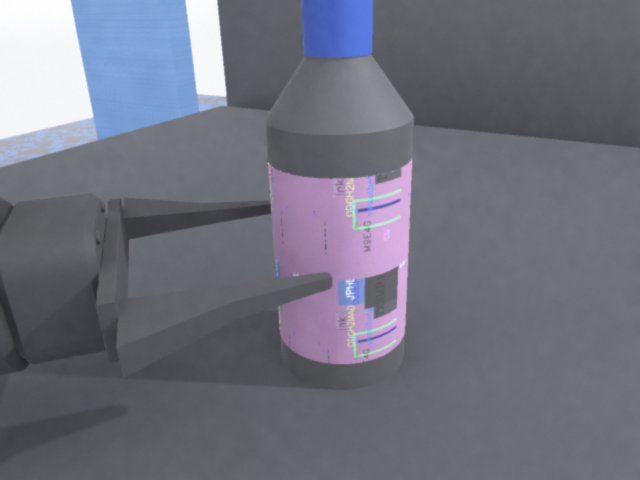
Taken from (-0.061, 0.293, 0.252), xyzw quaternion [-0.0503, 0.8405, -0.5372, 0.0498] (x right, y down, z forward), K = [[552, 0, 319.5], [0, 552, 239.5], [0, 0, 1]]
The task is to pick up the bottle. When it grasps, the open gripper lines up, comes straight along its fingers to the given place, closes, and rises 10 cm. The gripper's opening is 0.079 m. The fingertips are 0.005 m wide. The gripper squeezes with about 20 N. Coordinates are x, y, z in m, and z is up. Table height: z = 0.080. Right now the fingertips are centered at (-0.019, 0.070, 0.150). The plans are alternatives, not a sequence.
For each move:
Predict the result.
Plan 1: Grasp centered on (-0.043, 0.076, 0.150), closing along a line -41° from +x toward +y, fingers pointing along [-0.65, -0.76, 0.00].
A finger hits the bottle on the way in.
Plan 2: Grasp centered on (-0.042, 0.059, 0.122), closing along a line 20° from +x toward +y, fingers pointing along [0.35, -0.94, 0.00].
It's held firmly, and lifts cleanly.
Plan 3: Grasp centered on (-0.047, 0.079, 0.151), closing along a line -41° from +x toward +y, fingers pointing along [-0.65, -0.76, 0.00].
A finger hits the bottle on the way in.
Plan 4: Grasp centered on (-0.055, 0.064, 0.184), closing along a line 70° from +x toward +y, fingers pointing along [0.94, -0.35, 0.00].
It slips out as the fingers close.
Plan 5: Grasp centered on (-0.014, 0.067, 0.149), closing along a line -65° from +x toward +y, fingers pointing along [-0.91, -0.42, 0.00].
It slips out as the fingers close.
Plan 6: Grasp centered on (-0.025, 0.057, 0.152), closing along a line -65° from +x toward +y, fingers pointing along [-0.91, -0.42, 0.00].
It's held firmly, and lifts cleanly.
